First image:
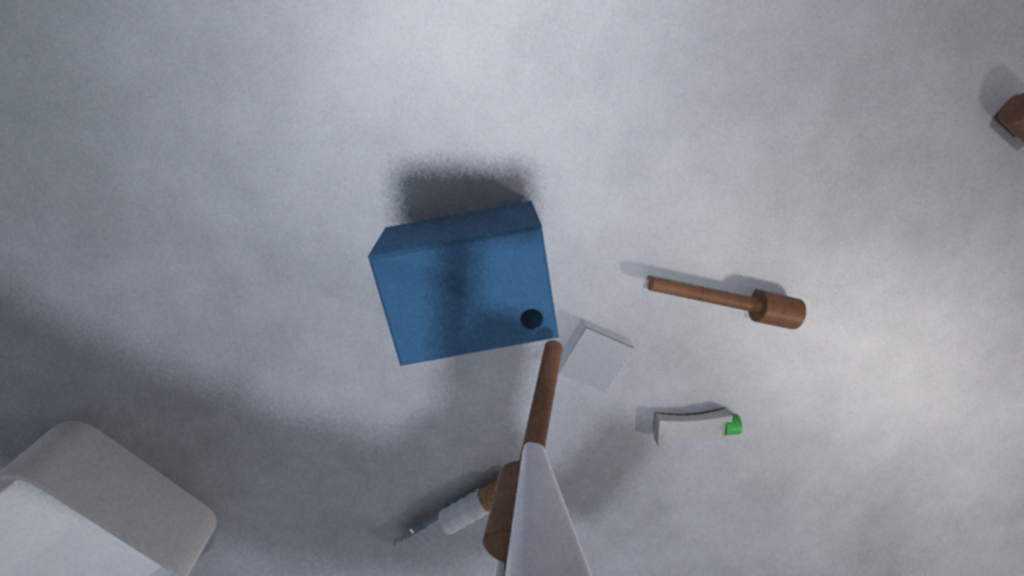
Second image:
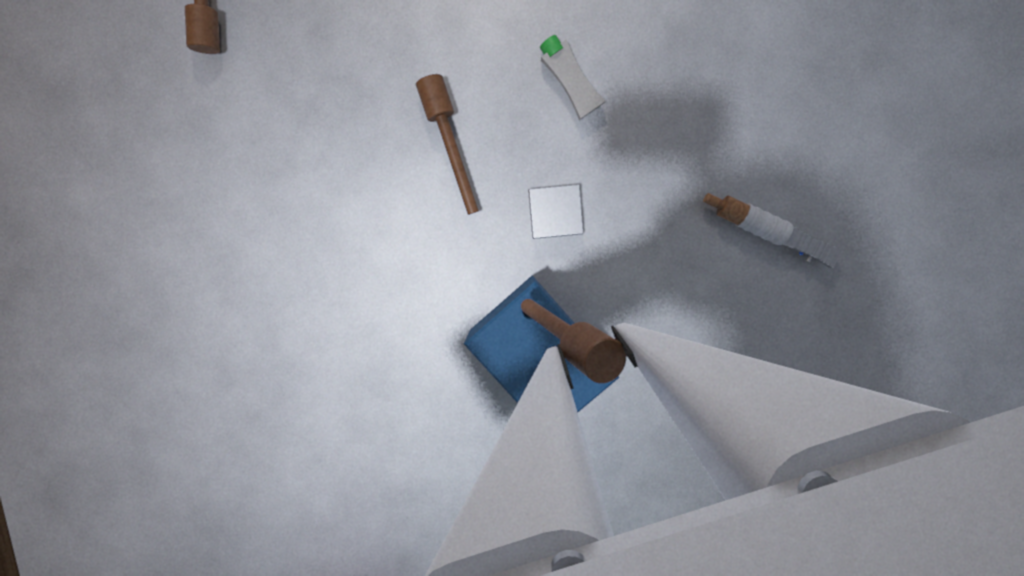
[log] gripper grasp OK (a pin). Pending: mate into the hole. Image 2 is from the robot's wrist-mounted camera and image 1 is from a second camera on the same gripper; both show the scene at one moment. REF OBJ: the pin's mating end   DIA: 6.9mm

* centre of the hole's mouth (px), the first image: (531, 319)
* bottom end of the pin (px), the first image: (553, 347)
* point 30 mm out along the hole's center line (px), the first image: (539, 356)
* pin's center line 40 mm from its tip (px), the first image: (536, 431)
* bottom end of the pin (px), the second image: (527, 305)
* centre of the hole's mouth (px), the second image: (531, 310)
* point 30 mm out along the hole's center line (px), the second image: (533, 320)
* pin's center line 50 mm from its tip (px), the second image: (571, 337)
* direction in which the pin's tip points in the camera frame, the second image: [-0.31, -0.21, 0.93]
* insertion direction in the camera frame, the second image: [0.01, -0.11, 0.99]
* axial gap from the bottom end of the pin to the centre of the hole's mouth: 21.9 mm
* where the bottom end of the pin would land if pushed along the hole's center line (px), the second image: (526, 299)
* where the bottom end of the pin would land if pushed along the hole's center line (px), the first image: (546, 321)

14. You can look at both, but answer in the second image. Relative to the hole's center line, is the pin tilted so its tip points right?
no

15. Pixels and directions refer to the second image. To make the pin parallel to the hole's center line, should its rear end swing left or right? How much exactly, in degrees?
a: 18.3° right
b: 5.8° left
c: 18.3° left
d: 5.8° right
c

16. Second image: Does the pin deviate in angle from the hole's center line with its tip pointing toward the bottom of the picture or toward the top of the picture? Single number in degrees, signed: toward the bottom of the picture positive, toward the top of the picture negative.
-5.9

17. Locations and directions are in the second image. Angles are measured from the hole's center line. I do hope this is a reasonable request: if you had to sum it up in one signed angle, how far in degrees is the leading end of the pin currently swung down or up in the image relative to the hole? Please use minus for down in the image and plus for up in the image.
+5.9°

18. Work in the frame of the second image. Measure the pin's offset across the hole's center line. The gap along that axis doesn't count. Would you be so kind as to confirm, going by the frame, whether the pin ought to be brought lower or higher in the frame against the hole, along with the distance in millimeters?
Lower, 5.8 mm

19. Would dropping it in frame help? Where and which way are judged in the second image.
Yes
